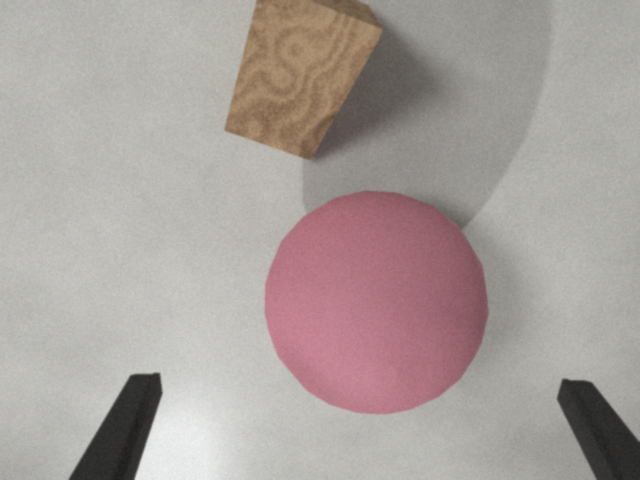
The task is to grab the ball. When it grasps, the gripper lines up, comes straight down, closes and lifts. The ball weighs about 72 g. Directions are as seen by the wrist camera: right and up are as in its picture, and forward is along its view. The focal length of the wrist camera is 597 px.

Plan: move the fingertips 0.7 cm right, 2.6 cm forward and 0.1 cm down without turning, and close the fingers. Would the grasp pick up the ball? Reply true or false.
false
